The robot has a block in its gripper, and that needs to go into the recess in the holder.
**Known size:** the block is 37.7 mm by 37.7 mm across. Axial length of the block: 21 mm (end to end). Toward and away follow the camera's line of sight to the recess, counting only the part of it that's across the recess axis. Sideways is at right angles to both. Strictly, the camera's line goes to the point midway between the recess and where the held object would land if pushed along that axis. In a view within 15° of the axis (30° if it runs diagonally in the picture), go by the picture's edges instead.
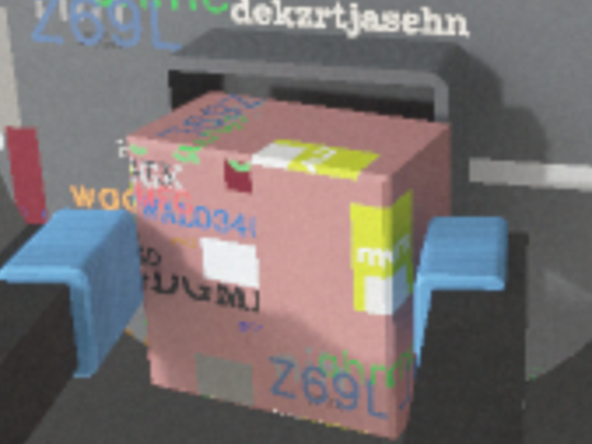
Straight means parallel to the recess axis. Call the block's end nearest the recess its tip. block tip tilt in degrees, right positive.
8.6
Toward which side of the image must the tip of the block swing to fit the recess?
Left
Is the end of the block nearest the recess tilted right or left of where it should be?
right
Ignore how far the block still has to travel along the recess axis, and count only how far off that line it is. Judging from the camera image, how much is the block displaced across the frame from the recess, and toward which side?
5.4 mm toward the right
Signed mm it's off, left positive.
-5.4 mm
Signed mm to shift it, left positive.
5.4 mm
